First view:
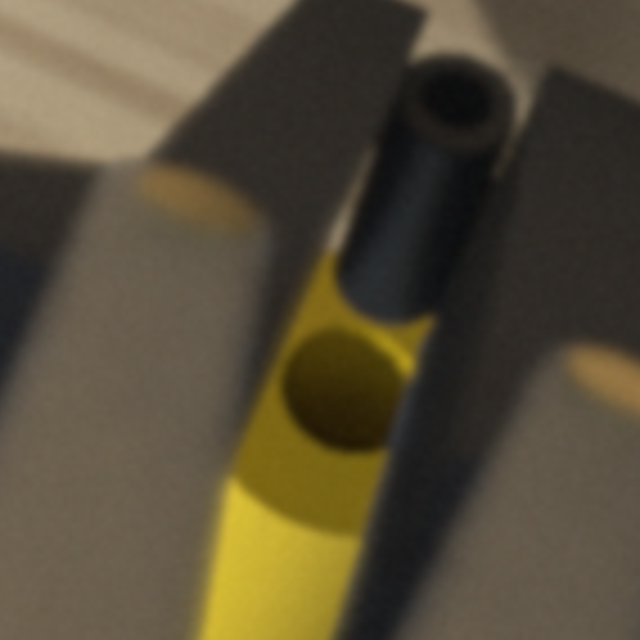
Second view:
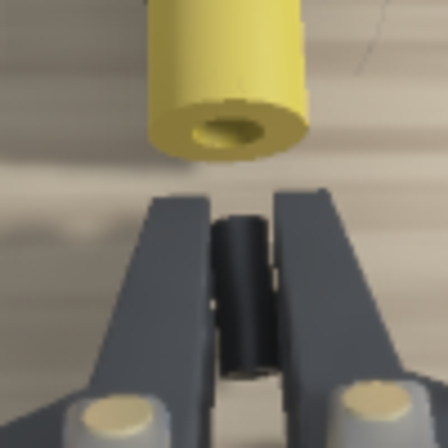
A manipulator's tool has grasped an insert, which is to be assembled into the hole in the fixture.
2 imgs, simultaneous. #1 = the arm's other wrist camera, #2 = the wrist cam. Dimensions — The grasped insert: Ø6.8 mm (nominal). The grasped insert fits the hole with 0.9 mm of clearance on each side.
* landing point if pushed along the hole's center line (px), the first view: (348, 361)
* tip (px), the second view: (238, 223)
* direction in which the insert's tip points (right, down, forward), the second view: [-0.11, -0.90, 0.41]
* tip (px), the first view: (390, 275)
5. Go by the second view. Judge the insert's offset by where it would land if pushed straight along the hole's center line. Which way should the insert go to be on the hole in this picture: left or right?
left
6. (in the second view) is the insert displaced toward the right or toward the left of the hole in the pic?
toward the right
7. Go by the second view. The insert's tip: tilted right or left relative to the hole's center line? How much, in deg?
3° left
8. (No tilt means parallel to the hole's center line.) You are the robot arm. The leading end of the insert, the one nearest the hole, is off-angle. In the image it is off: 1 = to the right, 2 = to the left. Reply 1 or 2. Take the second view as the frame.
2
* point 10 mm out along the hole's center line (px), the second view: (231, 214)
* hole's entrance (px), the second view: (228, 133)
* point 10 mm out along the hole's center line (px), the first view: (390, 309)
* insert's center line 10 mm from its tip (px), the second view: (245, 310)
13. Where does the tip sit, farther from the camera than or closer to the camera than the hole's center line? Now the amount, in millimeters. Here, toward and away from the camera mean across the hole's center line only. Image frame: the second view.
1.7 mm farther
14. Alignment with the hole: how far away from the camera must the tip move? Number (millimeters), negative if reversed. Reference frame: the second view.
-1.7
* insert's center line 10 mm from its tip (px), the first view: (428, 176)
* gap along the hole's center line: 10.6 mm
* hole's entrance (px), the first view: (350, 389)
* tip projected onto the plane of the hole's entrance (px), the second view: (235, 138)
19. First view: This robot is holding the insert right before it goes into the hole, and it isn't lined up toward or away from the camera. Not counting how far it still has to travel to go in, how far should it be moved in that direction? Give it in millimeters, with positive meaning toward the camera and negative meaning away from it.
+1.6 mm
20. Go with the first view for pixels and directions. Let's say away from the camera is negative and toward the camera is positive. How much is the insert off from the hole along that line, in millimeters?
-1.6 mm
